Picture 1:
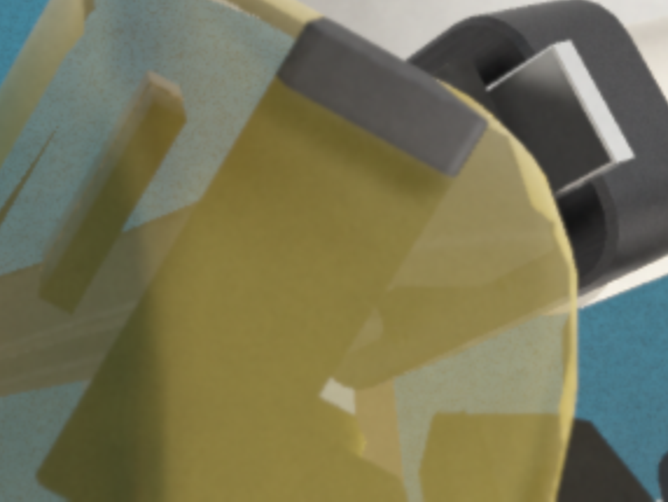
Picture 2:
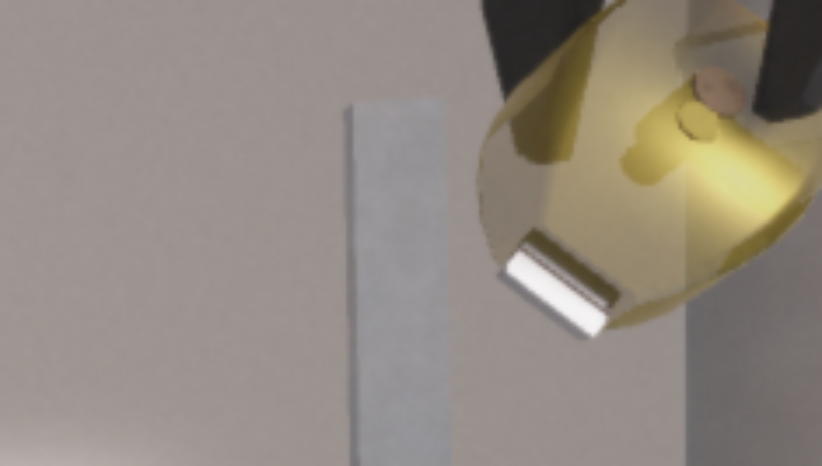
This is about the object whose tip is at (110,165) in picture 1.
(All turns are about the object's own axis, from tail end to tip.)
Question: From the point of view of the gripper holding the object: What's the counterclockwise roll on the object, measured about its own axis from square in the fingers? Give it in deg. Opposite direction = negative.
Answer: -29

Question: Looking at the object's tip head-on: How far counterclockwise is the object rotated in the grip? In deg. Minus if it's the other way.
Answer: 29

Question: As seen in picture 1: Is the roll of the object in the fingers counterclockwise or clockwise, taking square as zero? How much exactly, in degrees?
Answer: clockwise, 29°
